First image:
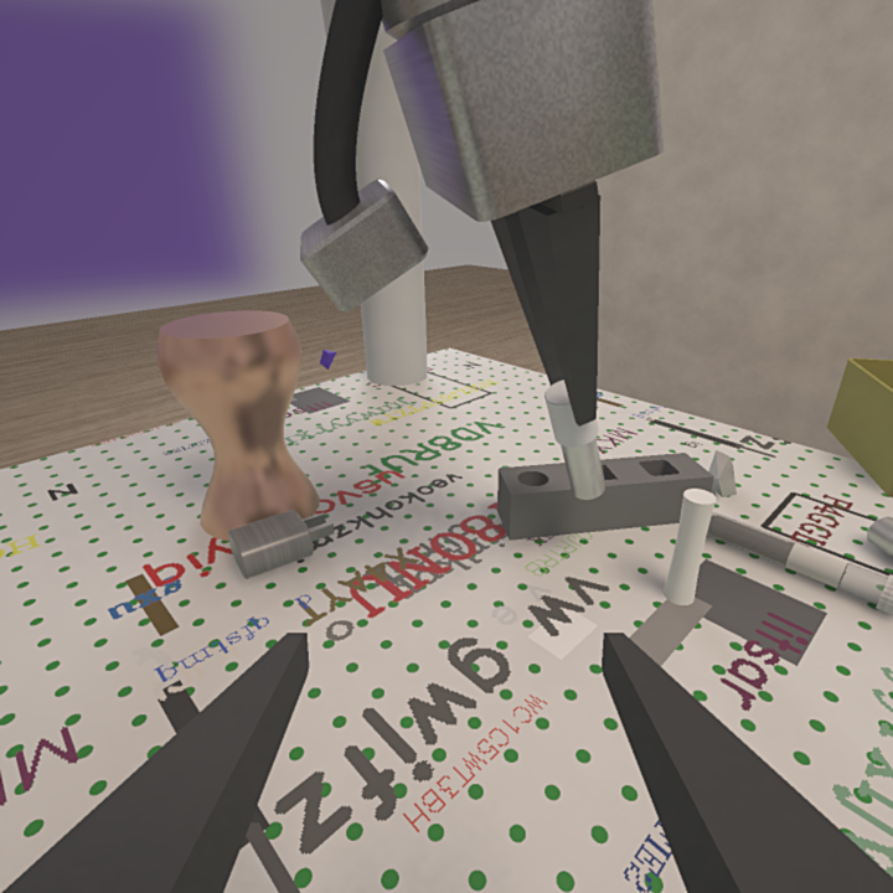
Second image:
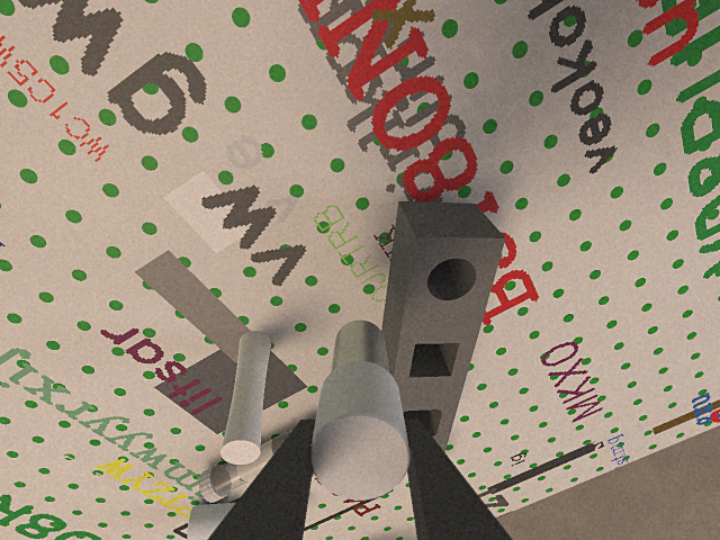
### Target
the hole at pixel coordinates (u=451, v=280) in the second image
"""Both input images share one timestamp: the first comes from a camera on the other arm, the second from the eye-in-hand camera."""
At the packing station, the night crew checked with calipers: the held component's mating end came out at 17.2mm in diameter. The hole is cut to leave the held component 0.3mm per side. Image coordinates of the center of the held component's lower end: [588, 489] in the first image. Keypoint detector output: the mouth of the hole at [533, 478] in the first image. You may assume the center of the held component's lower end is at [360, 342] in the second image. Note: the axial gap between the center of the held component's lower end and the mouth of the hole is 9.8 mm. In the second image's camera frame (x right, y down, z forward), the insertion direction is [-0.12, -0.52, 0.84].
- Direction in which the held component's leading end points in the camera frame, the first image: [0.30, 0.77, 0.57]
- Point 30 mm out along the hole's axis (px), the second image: [482, 335]
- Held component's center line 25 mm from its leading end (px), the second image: [360, 376]
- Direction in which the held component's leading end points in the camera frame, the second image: [0.00, -0.22, 0.97]
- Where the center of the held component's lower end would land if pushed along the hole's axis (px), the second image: [356, 324]
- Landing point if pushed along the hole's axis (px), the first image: [586, 505]

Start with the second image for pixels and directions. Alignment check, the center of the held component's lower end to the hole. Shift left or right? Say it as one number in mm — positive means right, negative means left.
37.5

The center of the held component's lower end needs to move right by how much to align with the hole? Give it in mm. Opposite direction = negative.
37.5

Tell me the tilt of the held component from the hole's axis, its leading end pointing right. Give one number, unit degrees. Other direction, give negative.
0

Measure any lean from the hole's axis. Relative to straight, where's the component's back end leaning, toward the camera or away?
It's leaning toward the camera.

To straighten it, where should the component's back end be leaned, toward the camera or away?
It should be leaned away from the camera.

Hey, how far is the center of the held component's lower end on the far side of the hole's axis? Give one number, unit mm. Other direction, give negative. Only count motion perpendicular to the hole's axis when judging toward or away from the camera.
5.6

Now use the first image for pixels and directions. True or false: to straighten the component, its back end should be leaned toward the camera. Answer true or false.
false

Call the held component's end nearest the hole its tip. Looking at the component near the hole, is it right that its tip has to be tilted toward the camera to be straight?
Yes
